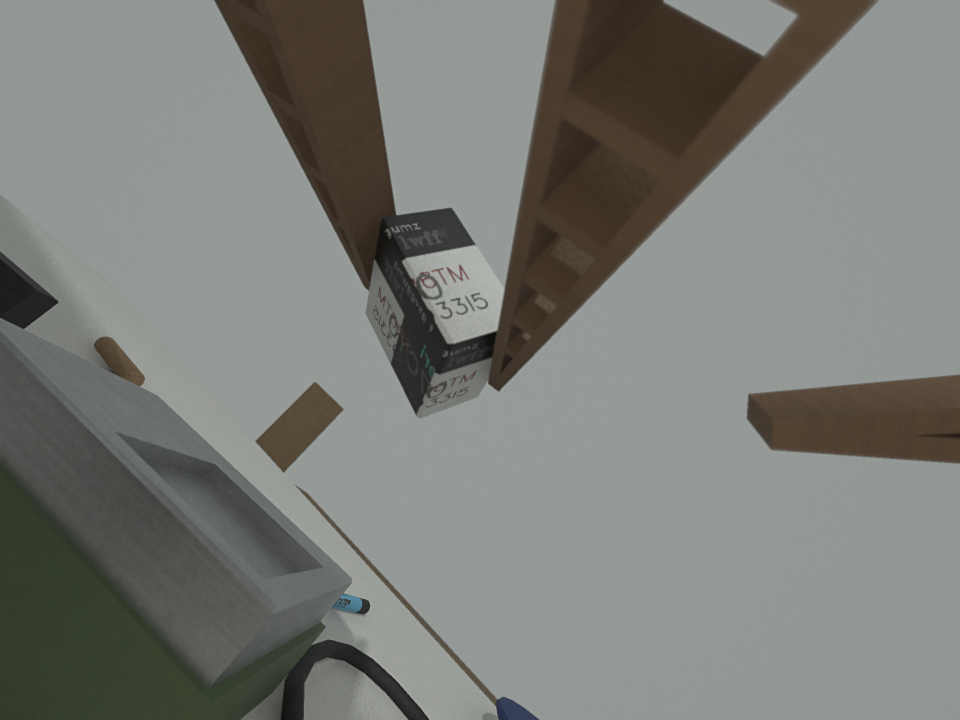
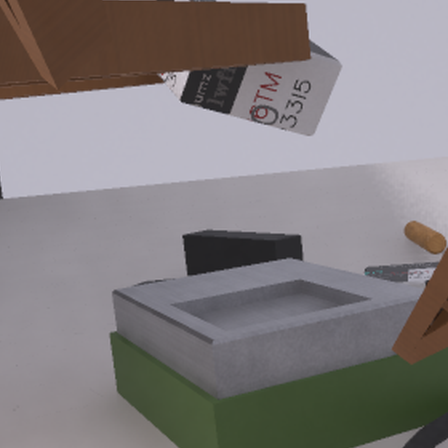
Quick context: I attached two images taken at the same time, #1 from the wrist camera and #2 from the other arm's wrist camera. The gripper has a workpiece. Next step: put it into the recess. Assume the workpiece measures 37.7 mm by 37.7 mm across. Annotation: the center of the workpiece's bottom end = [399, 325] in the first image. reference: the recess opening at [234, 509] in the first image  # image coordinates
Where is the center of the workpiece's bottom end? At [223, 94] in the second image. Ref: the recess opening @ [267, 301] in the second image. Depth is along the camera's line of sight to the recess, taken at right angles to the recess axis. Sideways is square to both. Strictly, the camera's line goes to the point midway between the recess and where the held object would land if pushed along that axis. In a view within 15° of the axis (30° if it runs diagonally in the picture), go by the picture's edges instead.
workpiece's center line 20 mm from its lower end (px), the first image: [465, 308]
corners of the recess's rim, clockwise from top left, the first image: [114, 431], [215, 464], [324, 567], [264, 579]
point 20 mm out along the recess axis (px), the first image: [298, 442]
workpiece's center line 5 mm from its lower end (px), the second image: [230, 77]
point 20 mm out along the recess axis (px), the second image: [259, 230]
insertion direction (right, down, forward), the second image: [0.10, 0.98, 0.16]
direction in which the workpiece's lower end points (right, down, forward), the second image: [-0.37, 0.86, 0.35]
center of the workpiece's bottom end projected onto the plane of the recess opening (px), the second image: [246, 306]
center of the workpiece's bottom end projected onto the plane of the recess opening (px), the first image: [222, 507]

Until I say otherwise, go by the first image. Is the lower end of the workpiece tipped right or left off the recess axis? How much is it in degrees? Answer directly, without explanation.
left, 29 deg

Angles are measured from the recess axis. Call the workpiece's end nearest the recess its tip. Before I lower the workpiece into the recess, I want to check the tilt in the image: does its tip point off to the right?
No

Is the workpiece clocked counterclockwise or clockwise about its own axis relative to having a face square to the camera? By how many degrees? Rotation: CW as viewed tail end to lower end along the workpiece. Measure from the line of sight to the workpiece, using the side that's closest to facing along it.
clockwise, 31 deg

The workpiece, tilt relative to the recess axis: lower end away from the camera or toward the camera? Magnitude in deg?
toward, 10 deg

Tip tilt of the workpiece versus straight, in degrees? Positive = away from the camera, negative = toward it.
-10°

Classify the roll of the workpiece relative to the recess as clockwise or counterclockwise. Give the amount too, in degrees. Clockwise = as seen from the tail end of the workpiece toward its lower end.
0 deg

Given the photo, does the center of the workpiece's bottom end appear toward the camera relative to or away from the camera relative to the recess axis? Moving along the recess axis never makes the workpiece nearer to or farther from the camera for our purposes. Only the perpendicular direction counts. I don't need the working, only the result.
toward

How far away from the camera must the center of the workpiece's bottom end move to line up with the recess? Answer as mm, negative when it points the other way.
5.9

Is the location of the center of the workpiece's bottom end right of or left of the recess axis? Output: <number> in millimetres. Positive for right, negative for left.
-2.2

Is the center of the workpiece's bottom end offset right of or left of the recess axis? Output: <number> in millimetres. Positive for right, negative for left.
-2.2

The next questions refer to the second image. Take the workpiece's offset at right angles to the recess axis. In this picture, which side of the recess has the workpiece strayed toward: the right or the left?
It has strayed toward the left.

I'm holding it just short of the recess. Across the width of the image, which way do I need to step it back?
To the right.
